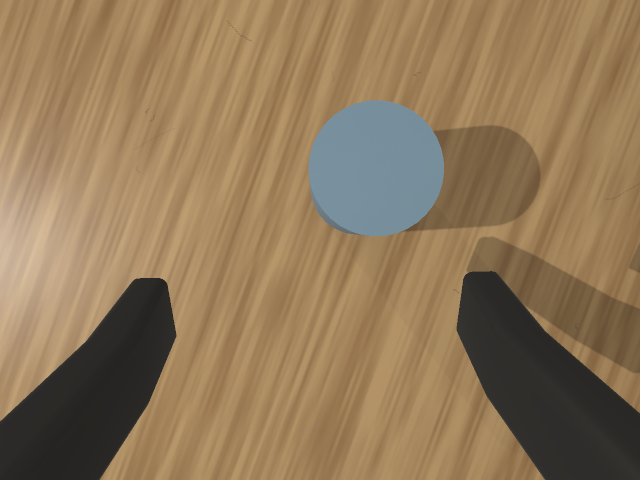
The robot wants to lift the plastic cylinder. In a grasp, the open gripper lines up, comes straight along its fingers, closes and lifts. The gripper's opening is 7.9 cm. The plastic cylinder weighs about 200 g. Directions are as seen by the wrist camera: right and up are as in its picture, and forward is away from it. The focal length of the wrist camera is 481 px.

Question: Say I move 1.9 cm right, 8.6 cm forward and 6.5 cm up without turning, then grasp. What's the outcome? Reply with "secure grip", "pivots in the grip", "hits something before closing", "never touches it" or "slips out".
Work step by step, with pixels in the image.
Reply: Open fingertips: (271, 139) and (445, 136)
Their height above the table: 6.9 cm
Way in: clear.
The fingers overlap it by 2.4 cm from their tips.
Width at the pads: 5.6 cm
Once gripped, the pads press on it head-on.
Weight: about 200 g
Center of mass: (365, 179)
The pads can hold that.
Answer: secure grip

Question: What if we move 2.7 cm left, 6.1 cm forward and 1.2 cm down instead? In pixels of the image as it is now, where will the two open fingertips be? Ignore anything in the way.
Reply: (152, 316) and (349, 312)

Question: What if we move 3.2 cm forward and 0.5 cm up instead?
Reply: (201, 281) and (432, 277)

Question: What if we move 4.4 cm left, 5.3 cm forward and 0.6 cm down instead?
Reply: (100, 305) and (306, 301)

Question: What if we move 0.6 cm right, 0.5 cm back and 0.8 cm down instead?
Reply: (188, 343) and (487, 336)

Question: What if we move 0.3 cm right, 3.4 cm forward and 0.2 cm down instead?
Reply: (212, 302) and (440, 298)

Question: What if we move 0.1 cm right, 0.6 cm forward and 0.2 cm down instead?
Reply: (180, 314) and (455, 309)

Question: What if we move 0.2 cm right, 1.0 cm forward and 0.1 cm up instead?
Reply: (191, 302) and (457, 297)

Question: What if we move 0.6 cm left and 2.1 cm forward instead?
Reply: (174, 300) and (422, 295)
